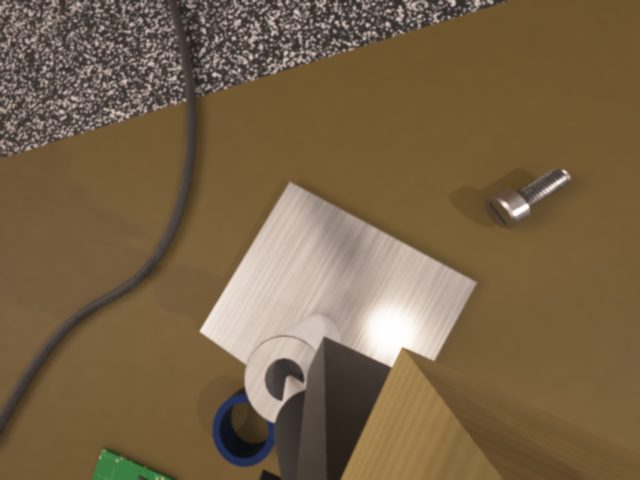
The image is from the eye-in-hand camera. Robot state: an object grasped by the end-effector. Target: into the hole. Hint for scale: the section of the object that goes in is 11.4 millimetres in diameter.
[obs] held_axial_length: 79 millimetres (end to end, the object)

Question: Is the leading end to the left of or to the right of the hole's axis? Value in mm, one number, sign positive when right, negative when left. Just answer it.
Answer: 2.2
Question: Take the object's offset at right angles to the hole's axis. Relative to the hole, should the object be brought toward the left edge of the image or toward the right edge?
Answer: It should be brought toward the left edge.
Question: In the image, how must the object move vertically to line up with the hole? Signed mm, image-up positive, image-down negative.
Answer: -0.6 mm
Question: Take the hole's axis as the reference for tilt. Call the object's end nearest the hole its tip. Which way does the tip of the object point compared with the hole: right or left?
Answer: Left
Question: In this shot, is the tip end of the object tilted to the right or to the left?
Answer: It's tilted to the left.
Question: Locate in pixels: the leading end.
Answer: [289, 379]
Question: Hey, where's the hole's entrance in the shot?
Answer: [284, 379]
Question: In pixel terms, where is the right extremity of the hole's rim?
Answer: [304, 380]
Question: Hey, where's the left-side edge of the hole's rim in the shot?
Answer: [264, 378]
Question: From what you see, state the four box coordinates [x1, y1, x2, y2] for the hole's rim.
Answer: [264, 358, 304, 401]
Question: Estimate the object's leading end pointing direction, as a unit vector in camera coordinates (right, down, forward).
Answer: [-0.24, 0.14, 0.96]
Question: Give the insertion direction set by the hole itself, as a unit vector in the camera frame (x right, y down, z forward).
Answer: [0.14, 0.15, 0.98]
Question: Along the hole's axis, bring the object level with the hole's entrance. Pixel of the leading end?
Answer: [291, 377]
